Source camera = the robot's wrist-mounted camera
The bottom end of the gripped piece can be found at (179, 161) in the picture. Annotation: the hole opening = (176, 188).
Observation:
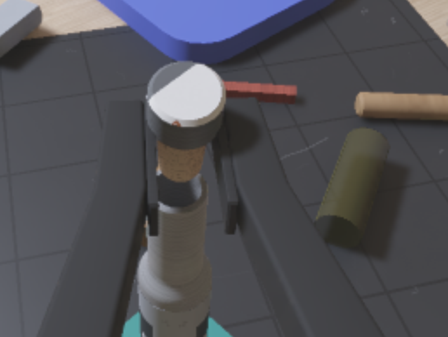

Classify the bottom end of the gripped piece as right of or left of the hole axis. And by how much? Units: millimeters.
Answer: 0.6 mm right
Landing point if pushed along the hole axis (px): (179, 181)
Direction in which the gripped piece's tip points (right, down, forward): [0.00, 0.57, 0.82]
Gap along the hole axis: 7.0 mm
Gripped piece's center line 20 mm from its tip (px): (184, 117)

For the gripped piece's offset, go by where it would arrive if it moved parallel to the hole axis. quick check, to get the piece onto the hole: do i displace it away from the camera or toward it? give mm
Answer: toward the camera, 2.2 mm

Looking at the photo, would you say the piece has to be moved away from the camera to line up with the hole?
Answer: No

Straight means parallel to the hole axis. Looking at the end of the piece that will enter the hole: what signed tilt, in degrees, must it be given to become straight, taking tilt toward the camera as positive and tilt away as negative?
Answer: 13.4°

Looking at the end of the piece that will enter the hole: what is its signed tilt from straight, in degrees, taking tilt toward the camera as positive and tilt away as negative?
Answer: -13.4°
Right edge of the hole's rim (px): (201, 188)

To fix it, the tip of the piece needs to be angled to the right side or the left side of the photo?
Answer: It needs to be angled to the right side.

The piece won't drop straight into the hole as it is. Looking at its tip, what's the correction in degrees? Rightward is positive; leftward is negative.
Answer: +1.9°
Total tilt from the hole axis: 13.6°
